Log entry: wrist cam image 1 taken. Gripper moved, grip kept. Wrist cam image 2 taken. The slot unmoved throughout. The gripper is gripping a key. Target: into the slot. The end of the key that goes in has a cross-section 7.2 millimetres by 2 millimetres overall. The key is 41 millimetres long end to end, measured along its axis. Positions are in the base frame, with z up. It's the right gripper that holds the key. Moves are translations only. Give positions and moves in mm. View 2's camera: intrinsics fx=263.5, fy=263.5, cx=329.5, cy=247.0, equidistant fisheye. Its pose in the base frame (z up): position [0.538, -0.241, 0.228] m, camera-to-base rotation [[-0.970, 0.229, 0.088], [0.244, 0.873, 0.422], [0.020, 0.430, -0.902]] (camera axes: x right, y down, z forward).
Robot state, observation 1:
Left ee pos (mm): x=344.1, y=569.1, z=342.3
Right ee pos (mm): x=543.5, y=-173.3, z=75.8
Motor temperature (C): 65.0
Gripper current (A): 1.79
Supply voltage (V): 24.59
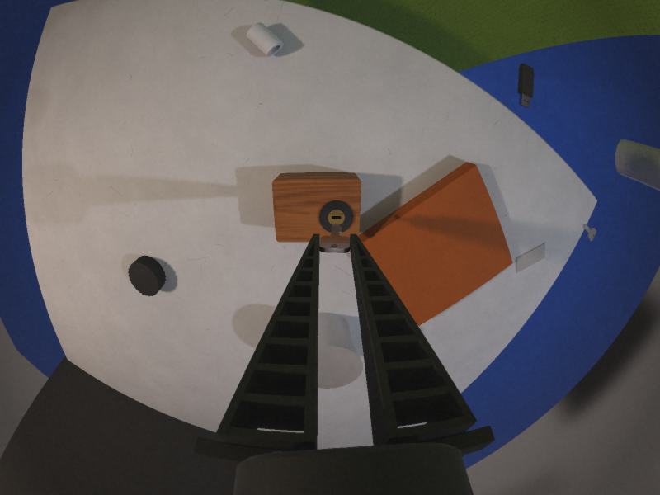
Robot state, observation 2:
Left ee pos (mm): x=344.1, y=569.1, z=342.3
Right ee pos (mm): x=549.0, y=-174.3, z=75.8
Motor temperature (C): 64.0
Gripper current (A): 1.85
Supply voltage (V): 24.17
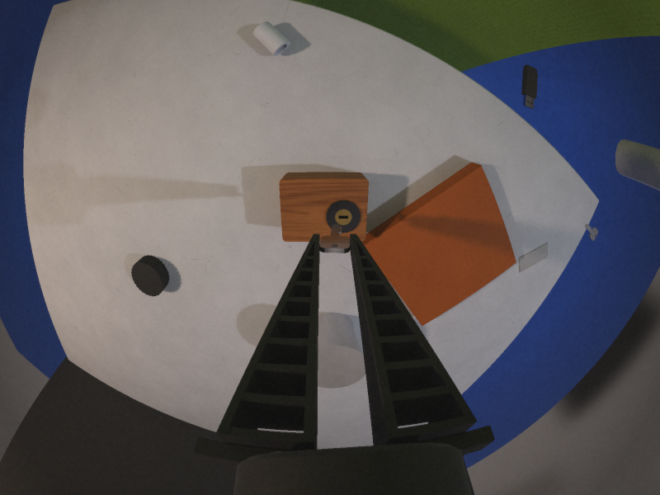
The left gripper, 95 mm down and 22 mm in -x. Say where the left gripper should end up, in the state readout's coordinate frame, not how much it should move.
x=322.1, y=569.1, z=247.3
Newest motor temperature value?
64.0 C
